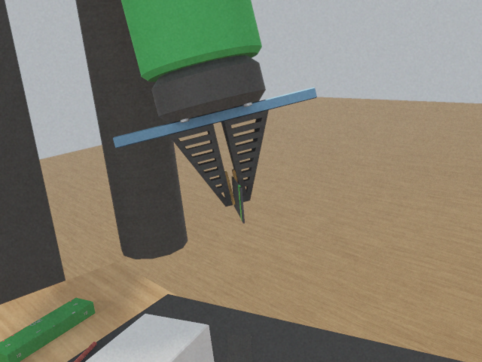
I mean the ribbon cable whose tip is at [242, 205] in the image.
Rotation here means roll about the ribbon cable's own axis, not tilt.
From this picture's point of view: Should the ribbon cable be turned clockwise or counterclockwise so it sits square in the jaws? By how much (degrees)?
9 degrees counterclockwise

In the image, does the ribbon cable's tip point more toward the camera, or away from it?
toward

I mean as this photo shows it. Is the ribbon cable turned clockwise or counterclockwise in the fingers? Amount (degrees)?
9 degrees clockwise

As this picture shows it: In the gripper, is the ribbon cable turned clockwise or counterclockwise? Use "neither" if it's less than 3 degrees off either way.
clockwise

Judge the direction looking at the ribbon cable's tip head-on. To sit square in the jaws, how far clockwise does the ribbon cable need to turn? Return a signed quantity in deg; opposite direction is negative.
-9
